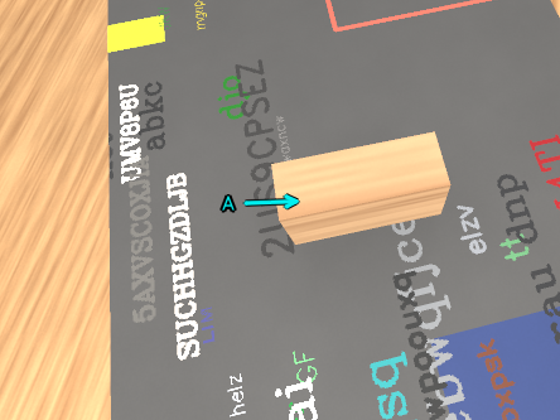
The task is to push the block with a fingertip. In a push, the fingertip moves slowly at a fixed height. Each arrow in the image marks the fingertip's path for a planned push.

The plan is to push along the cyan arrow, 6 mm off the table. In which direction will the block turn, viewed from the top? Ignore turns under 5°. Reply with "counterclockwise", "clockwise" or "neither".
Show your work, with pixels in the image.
The push goes from (246, 203) to (296, 201).
In the image, it goes mostly right.
The center of mass is at (361, 190). Projected to the push's height, it's at (363, 200).
The push's line passes through the center of mass.
Pushing right, through the center of mass, slides it with almost no turn.
Answer: neither
